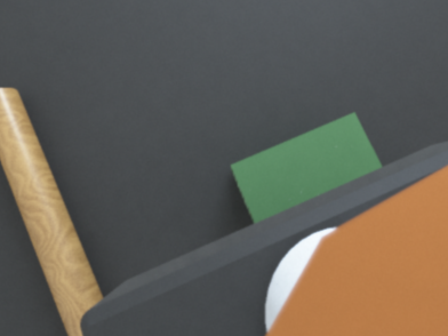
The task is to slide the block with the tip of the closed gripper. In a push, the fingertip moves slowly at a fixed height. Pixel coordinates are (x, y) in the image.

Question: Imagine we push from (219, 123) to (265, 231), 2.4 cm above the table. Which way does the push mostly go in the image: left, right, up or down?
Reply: down

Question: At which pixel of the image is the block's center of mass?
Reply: (302, 173)

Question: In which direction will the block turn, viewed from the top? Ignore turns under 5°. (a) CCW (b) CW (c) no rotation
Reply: a
